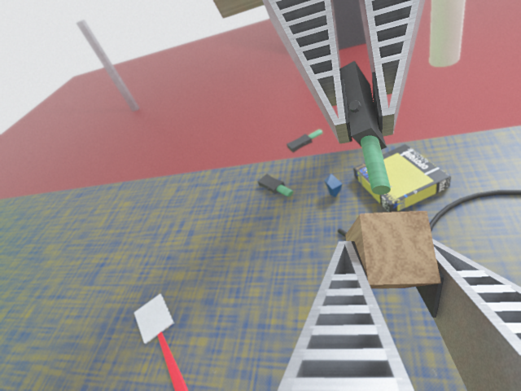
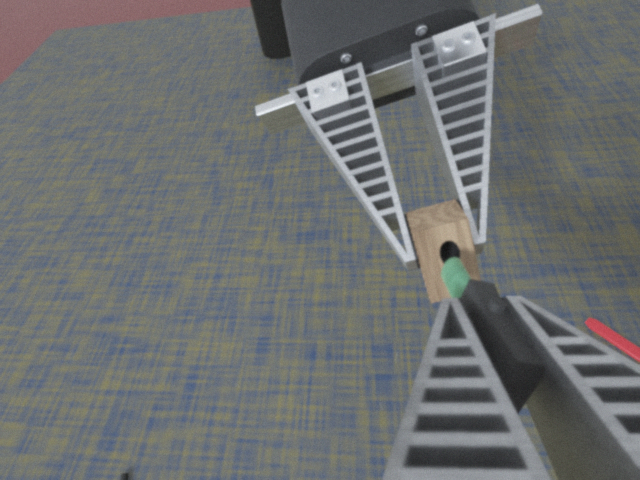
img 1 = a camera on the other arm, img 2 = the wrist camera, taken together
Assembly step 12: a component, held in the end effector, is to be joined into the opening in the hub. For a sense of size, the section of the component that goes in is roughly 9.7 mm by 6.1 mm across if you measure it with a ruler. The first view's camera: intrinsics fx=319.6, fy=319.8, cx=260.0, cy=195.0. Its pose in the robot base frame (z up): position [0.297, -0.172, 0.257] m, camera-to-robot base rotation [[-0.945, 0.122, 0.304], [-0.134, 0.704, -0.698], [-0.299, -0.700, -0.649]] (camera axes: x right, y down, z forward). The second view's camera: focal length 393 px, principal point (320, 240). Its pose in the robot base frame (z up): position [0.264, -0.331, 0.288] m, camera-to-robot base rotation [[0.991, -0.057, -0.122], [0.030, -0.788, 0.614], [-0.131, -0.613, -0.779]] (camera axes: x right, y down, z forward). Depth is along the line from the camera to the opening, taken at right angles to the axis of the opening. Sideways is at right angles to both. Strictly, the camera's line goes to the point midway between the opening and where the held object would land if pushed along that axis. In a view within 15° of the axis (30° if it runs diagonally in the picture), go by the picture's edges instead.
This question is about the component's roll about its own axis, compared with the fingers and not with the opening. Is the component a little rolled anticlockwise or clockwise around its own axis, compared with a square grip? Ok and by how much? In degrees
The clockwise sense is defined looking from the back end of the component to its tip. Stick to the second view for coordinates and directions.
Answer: clockwise, 18°
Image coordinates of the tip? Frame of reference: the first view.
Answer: (381, 190)
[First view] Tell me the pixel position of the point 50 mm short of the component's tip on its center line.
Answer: (354, 79)
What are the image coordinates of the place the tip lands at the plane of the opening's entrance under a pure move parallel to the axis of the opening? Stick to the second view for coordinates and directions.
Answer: (444, 254)
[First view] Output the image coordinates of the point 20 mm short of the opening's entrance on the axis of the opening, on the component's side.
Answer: (371, 167)
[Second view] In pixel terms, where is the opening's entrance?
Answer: (449, 253)
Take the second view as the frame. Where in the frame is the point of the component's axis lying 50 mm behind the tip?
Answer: (514, 388)
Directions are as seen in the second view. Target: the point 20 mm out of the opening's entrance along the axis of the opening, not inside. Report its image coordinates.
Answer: (463, 282)
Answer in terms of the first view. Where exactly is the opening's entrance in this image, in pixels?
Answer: (379, 221)
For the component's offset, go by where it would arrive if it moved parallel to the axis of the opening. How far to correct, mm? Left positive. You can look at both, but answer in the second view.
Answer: -2 mm
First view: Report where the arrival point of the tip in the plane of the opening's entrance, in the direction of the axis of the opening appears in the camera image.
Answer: (386, 221)
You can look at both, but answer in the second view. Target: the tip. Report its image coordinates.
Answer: (450, 268)
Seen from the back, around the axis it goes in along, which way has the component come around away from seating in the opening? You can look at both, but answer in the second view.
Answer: Clockwise
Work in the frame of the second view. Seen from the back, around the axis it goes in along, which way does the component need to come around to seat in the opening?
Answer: Counterclockwise
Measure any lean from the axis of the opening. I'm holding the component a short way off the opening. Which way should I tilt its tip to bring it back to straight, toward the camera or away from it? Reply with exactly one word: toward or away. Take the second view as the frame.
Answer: away
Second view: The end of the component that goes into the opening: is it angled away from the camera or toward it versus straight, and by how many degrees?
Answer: Toward the camera, 5°
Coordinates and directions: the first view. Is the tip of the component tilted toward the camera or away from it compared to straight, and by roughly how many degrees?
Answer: Toward the camera, 4°
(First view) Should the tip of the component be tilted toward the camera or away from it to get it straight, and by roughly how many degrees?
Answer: Away from the camera, 4°
